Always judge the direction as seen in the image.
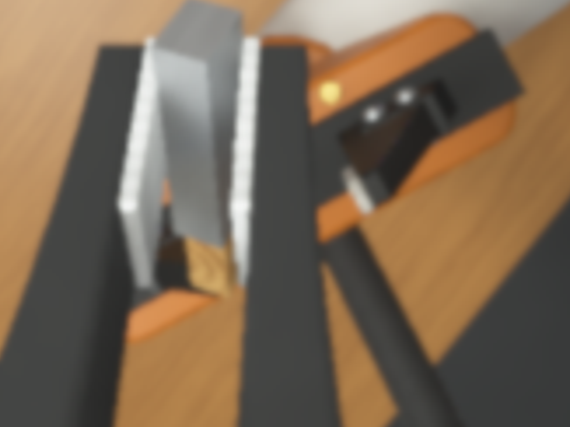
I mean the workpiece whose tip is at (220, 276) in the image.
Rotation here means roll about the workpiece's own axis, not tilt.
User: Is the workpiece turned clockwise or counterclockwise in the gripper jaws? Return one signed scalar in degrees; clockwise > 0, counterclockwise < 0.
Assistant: 23
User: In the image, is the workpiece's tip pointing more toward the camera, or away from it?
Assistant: Away
